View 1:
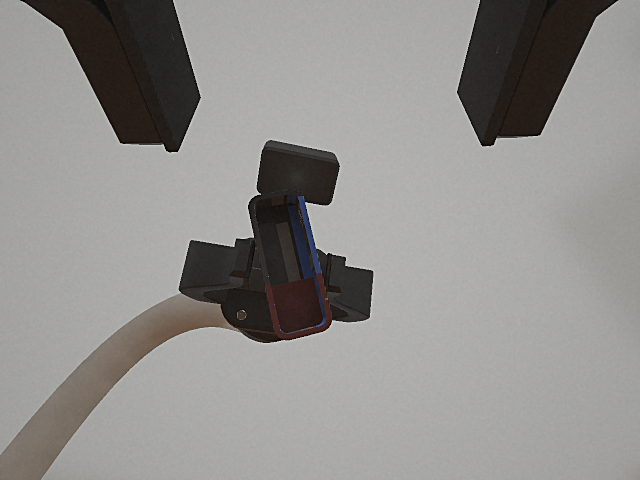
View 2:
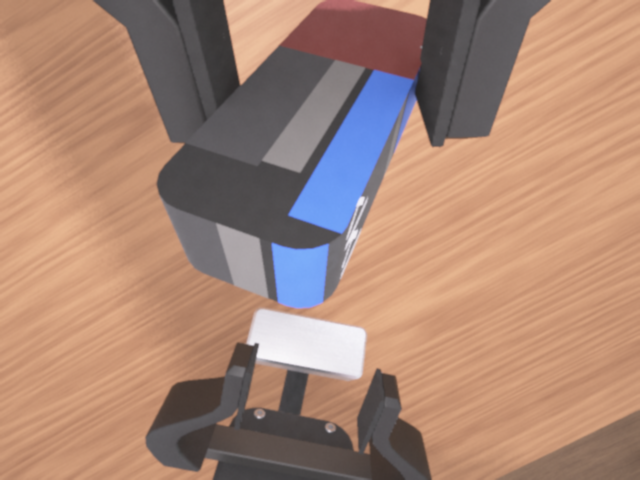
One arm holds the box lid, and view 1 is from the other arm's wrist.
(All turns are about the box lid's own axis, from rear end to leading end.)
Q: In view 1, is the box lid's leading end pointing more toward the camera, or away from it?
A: Toward

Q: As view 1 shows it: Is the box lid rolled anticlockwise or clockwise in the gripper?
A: Anticlockwise

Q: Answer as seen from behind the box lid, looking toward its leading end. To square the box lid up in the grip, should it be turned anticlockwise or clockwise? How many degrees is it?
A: 22° anticlockwise

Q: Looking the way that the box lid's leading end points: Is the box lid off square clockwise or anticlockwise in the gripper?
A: Clockwise

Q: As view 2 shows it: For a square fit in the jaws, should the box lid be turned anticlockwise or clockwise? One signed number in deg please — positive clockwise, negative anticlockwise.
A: -22
